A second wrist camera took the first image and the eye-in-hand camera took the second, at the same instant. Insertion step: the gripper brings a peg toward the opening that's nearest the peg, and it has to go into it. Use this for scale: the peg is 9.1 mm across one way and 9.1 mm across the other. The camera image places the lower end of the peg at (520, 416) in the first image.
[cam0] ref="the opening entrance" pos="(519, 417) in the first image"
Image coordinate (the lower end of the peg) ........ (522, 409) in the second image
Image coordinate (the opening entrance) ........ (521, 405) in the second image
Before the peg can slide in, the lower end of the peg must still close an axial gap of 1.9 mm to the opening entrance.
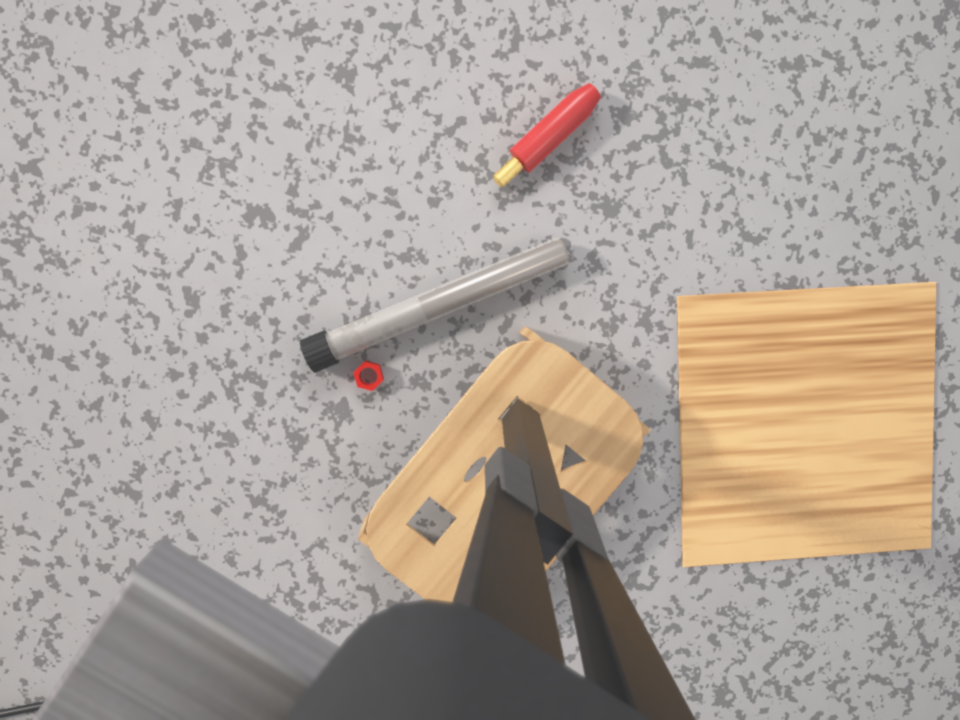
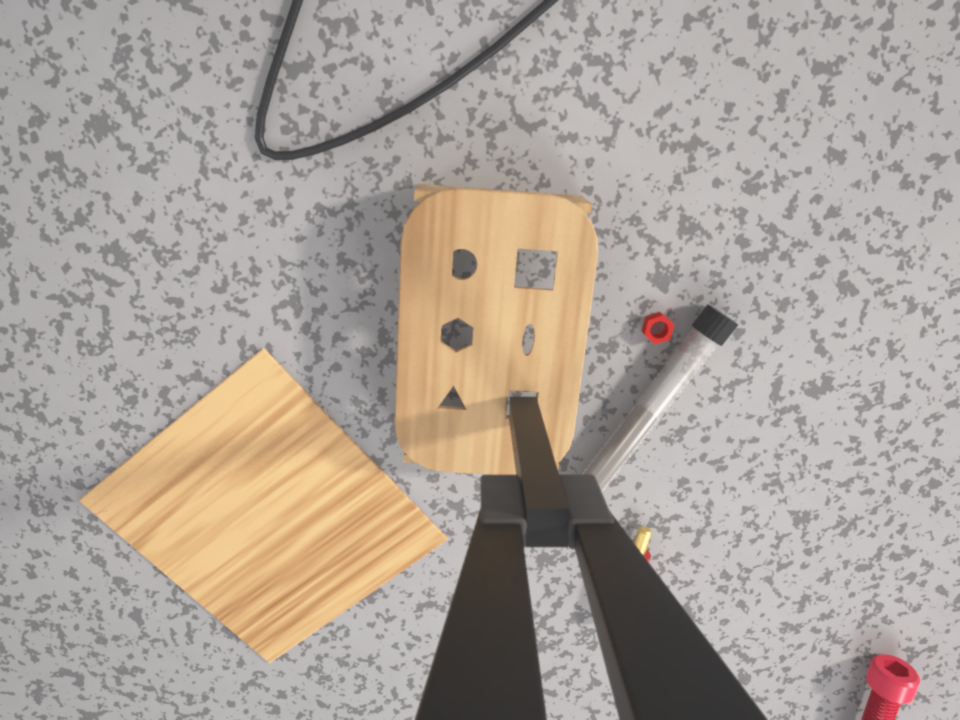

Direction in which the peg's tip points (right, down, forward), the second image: [0.00, -0.22, 0.97]
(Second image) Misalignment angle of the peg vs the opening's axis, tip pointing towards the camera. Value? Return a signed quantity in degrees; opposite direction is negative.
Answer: -8
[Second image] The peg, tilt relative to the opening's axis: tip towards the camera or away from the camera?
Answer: Away
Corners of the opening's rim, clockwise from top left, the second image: (508, 391), (537, 393), (534, 419), (506, 417)
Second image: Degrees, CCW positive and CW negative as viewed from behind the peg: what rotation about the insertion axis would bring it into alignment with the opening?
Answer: -4°
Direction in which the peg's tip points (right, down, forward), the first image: [0.00, -0.22, 0.97]
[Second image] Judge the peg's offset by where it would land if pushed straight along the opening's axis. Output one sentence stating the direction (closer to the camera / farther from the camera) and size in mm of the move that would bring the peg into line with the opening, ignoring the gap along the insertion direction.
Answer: Move it 0.7 mm closer to the camera.
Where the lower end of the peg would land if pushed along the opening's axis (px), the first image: (519, 415)
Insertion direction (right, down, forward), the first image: [-0.06, -0.11, 0.99]
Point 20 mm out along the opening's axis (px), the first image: (526, 429)
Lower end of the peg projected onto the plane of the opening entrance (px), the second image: (522, 407)
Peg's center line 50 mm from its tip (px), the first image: (531, 472)
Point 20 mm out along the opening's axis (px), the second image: (526, 431)
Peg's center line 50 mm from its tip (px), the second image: (534, 464)
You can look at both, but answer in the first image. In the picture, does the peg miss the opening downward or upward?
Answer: It misses upward in the picture.
